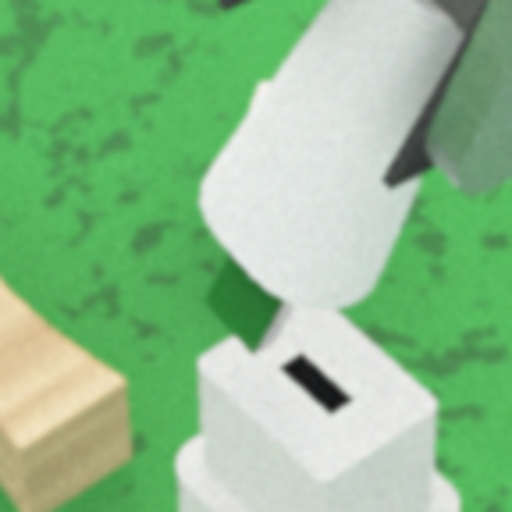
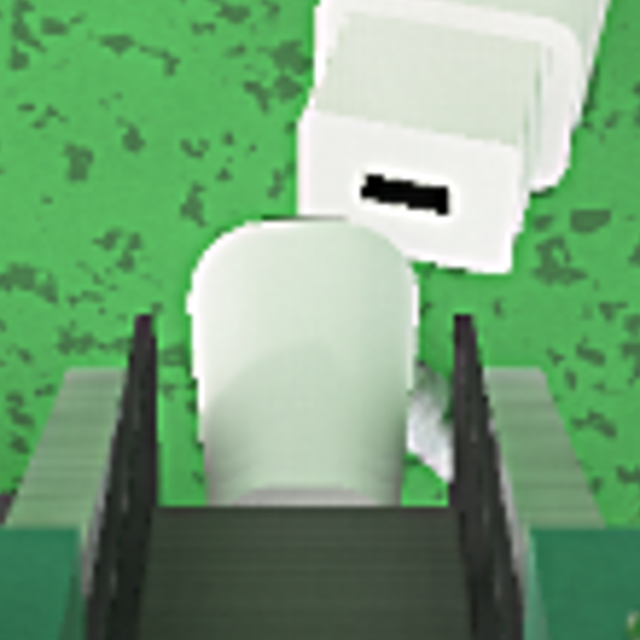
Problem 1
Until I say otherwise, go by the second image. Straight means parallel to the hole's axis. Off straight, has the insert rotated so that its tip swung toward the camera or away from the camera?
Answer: Away from the camera
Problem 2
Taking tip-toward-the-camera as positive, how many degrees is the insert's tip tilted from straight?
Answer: -19 degrees
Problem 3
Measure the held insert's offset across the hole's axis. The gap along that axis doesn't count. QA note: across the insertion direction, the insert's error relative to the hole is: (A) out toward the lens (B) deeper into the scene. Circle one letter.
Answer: B
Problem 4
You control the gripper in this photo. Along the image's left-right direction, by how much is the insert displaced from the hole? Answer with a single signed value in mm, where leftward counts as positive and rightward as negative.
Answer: +5.5 mm
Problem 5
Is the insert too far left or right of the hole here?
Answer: left
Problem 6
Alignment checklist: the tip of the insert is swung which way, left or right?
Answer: left
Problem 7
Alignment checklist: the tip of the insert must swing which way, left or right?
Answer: right
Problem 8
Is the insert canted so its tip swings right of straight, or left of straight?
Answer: Left
